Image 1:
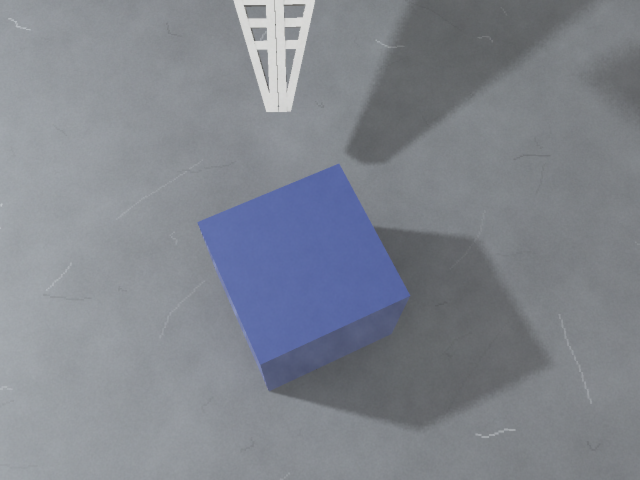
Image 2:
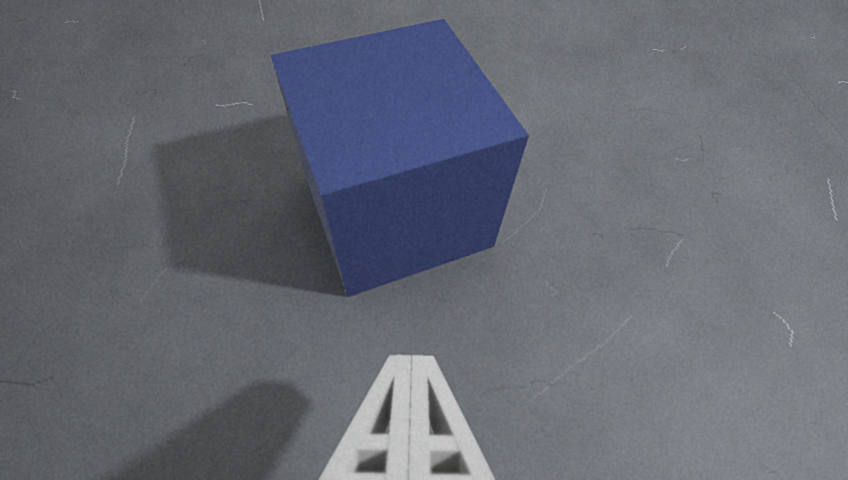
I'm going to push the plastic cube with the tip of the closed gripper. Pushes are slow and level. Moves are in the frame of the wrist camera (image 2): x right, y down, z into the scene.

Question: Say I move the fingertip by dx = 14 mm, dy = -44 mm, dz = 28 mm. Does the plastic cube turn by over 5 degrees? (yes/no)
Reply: yes

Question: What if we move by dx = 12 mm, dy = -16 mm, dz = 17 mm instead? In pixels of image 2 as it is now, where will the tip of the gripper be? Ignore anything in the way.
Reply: (463, 285)

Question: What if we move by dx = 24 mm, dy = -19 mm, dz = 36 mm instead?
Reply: (496, 269)
